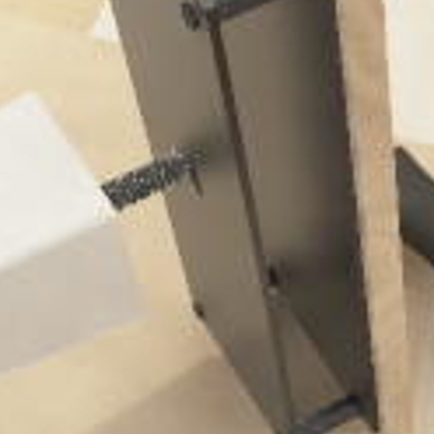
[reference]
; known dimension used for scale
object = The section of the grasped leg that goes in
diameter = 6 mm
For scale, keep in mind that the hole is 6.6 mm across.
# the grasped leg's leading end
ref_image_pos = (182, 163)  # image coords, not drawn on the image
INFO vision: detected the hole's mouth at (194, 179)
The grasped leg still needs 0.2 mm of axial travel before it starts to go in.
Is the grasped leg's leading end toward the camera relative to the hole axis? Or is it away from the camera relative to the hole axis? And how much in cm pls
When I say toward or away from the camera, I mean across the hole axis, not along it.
Unclear from this view: probably between 0.40 cm toward and 1.10 cm away. A closer look or another angle would help.
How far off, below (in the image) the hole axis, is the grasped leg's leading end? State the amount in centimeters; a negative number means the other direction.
-0.33
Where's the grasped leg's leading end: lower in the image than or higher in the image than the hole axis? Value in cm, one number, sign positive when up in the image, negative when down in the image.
0.33
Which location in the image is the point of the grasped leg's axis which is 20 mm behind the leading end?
(81, 212)
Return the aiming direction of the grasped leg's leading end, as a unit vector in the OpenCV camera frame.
[0.83, -0.48, 0.27]
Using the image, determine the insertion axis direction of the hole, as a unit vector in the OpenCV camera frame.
[0.85, -0.46, 0.25]
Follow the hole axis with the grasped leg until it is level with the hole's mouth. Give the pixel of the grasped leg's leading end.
(183, 162)
